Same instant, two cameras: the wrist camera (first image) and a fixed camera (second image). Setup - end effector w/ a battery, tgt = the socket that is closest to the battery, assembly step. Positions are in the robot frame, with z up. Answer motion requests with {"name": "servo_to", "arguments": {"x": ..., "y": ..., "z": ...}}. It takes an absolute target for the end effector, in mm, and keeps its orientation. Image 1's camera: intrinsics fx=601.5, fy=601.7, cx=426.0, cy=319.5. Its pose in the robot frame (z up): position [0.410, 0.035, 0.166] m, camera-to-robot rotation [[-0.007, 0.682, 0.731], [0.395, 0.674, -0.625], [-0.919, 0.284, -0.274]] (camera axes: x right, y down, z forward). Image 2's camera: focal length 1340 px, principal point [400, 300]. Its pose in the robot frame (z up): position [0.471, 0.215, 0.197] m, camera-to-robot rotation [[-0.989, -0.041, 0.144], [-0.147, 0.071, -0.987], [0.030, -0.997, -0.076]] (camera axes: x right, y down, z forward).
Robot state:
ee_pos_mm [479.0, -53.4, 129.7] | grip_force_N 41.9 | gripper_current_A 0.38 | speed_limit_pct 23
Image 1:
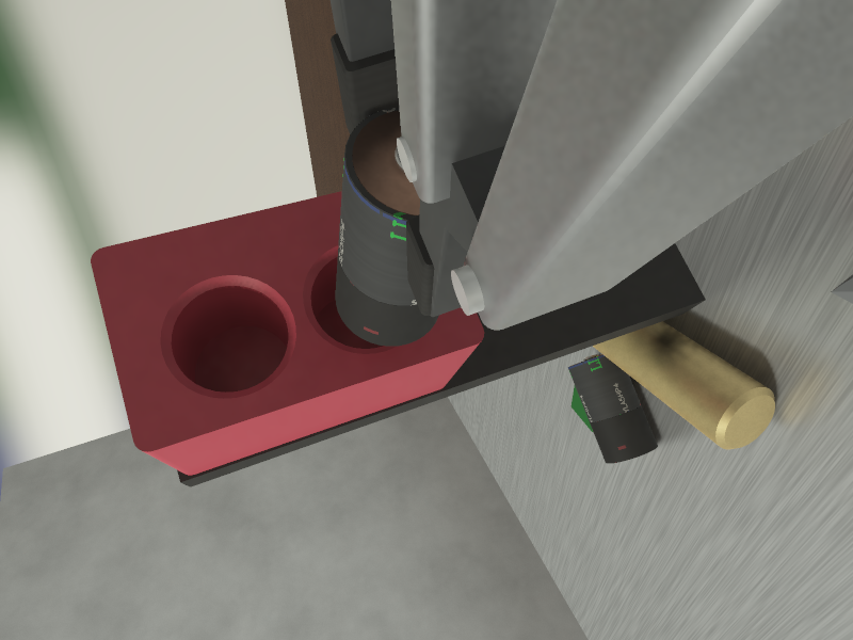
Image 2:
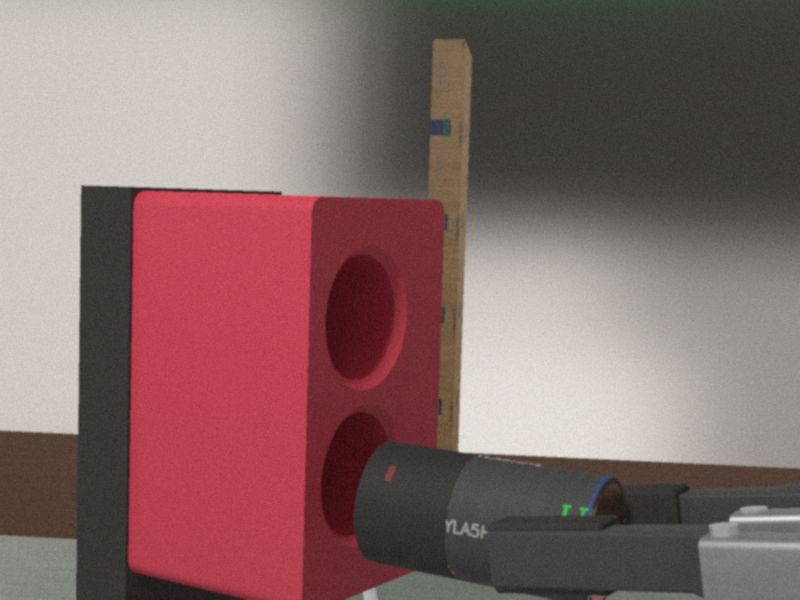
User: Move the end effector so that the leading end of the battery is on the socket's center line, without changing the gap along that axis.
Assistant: {"name": "servo_to", "arguments": {"x": 476.6, "y": -58.6, "z": 133.1}}
